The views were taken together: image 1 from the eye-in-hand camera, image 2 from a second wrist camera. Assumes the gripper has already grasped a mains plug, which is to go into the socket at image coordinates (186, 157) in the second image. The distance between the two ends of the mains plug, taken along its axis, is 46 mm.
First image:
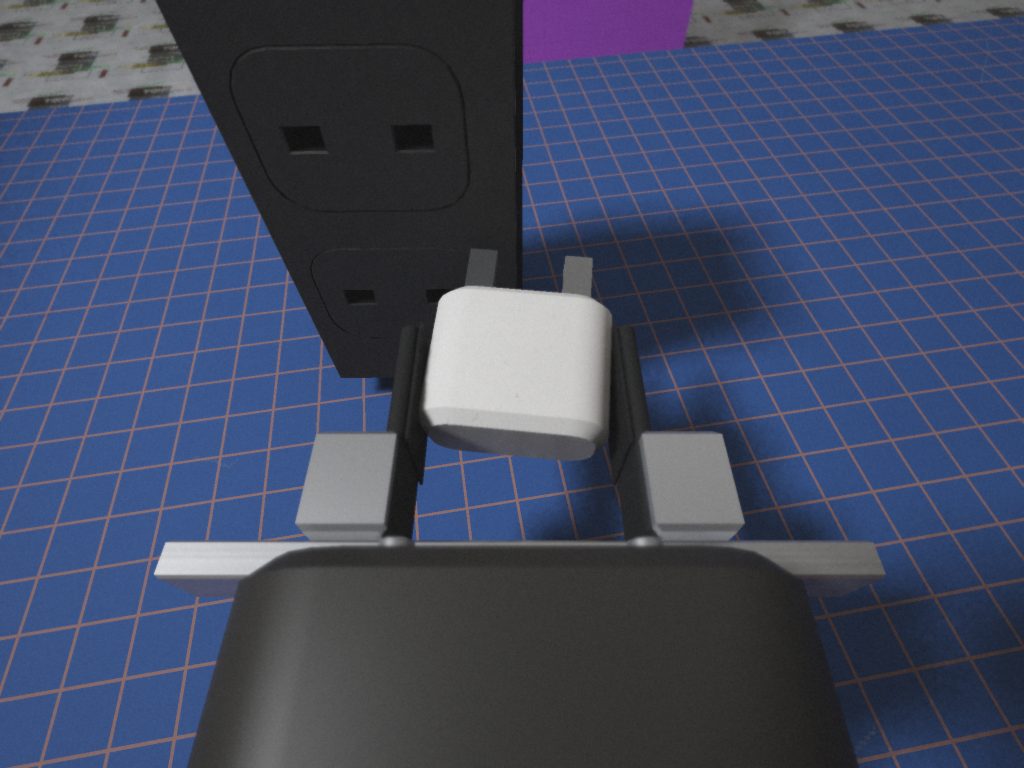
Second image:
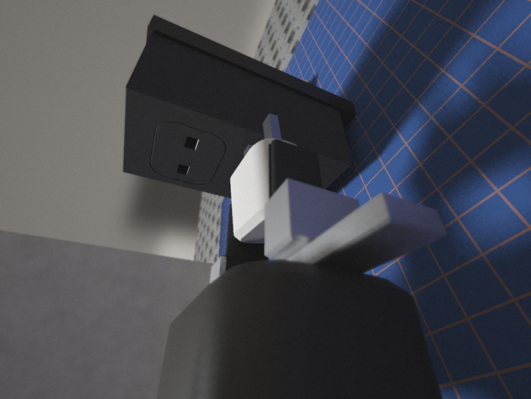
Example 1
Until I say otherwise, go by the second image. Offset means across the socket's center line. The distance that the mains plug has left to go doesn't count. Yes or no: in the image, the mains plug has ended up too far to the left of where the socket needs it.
No
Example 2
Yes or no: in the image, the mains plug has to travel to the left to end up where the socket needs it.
Yes
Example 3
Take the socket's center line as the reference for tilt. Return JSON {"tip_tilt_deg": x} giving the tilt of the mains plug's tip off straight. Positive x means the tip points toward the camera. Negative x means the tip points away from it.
{"tip_tilt_deg": 8}
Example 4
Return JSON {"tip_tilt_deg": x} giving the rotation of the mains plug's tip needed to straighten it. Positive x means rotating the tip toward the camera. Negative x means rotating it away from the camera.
{"tip_tilt_deg": -8}
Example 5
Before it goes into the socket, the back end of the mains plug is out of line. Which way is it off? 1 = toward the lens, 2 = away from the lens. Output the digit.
2
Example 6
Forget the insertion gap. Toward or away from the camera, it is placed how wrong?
Too much toward the camera
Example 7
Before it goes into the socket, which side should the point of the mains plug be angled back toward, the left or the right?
It should be angled back toward the right.
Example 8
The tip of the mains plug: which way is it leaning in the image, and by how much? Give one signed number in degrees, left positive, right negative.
8°
